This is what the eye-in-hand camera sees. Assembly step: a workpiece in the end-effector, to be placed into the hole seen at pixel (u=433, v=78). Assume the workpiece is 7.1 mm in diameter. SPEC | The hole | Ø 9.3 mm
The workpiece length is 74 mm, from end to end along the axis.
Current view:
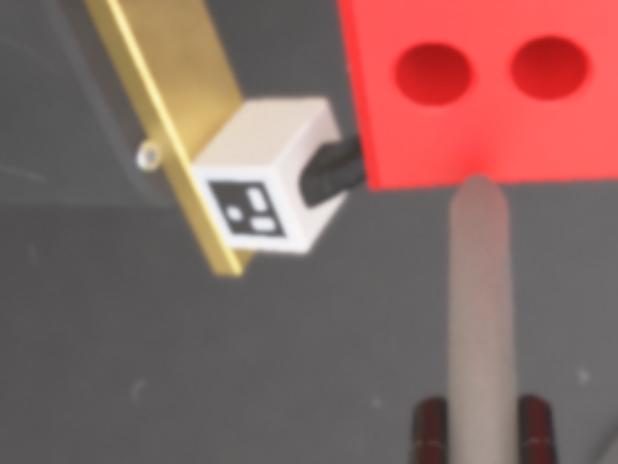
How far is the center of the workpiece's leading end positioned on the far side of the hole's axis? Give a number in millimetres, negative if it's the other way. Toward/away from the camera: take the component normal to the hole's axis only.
14.9

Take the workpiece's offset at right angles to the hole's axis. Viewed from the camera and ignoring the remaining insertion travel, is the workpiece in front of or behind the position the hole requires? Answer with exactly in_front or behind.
behind
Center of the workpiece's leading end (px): [478, 186]
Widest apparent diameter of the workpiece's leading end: 34 px
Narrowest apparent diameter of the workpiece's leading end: 26 px
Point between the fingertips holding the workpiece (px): [482, 410]
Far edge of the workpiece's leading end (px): [478, 199]
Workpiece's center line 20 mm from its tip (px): [480, 298]
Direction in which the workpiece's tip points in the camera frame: [-0.02, -0.77, 0.64]
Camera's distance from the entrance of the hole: 11.7 cm
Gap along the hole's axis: 2.1 mm
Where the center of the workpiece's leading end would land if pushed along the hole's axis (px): [478, 176]
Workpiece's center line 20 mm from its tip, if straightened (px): [480, 298]
